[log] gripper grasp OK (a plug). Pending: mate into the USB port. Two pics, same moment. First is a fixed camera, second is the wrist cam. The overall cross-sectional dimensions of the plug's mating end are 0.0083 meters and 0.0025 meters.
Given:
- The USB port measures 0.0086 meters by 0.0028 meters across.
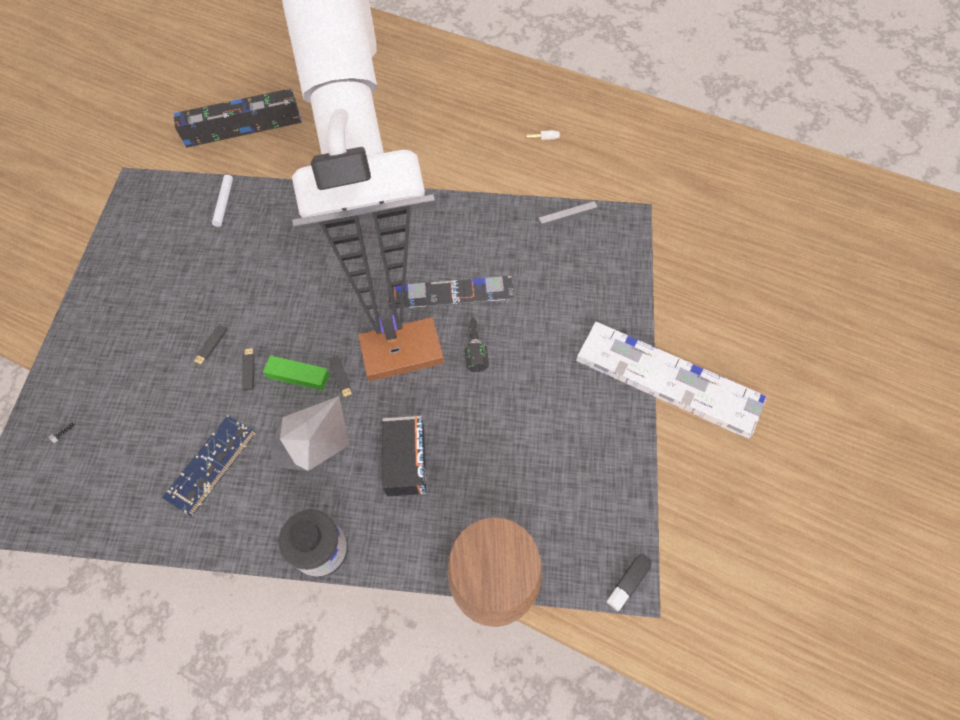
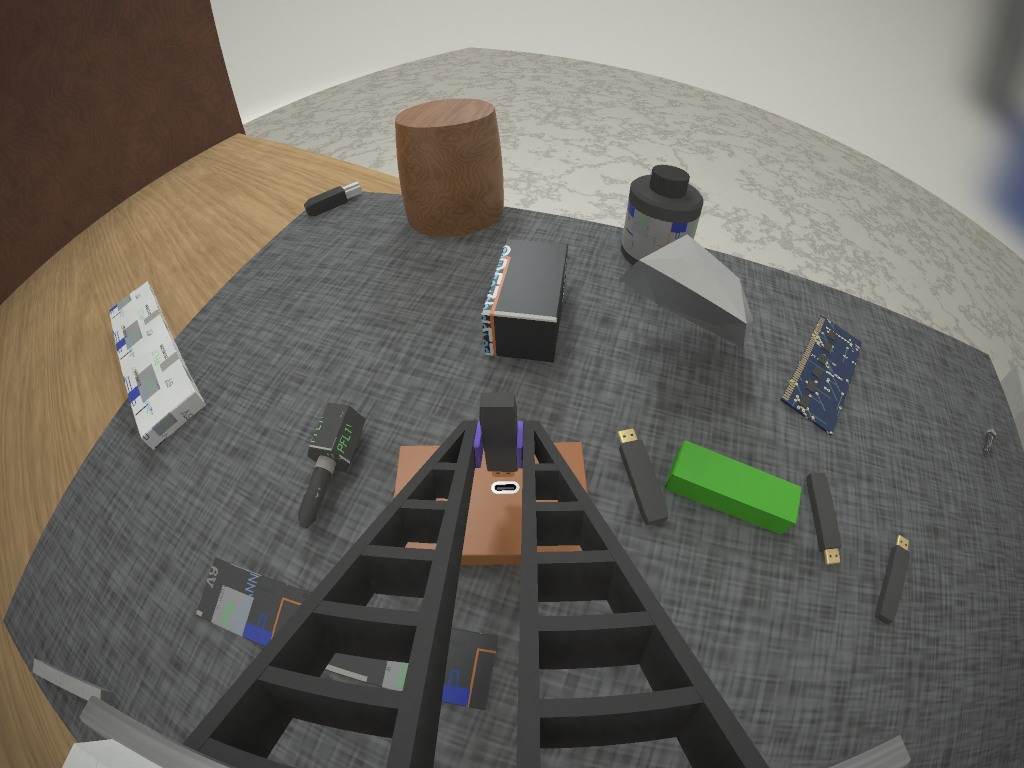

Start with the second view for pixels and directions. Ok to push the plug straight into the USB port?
No. Turn the plug 2 deg counterclockwise, as seen from its back end. Shift the plug 2.2 mm away from the camera. Then push it straight in.
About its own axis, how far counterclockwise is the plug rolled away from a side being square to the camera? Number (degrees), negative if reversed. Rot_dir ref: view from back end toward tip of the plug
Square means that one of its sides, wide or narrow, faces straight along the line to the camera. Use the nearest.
-6
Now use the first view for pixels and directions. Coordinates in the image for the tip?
[392, 340]
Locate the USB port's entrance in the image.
[395, 350]
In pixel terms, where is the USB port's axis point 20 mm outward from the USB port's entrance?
[392, 340]
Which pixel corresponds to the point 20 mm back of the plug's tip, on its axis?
[389, 330]
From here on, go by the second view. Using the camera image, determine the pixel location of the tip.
[503, 474]
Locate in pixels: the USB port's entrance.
[505, 487]
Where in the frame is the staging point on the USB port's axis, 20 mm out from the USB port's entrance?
[503, 463]
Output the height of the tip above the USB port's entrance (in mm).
16.3
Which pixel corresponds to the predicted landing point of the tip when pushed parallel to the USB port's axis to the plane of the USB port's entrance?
[505, 492]
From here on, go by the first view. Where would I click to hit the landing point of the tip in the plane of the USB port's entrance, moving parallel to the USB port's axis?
[394, 348]
